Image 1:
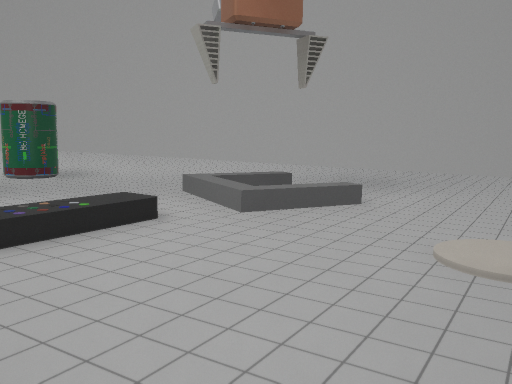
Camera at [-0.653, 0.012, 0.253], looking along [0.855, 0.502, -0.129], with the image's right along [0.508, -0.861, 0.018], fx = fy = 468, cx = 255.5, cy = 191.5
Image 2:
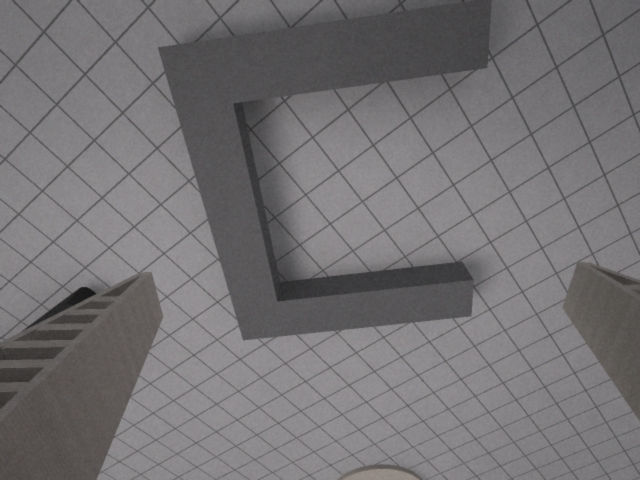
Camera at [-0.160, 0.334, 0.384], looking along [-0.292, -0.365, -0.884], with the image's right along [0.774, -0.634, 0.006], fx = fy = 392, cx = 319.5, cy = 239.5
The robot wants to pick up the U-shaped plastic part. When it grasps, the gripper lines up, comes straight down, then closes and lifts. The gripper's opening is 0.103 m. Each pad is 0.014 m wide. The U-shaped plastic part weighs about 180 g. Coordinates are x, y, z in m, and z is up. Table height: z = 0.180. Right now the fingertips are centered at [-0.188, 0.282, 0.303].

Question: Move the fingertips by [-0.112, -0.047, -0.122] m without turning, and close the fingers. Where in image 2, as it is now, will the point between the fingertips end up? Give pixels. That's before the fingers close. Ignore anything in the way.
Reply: [248, 318]

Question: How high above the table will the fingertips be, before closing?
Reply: 0.002 m

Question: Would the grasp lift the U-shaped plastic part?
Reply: No
